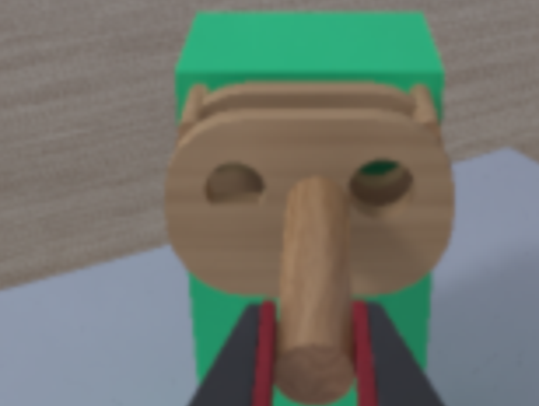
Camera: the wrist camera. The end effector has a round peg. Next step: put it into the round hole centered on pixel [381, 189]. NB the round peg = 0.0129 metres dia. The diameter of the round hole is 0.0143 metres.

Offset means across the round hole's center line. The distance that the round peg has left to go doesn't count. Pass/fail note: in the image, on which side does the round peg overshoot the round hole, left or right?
Left
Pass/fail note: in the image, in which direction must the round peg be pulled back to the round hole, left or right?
Right
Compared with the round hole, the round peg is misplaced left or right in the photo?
Left
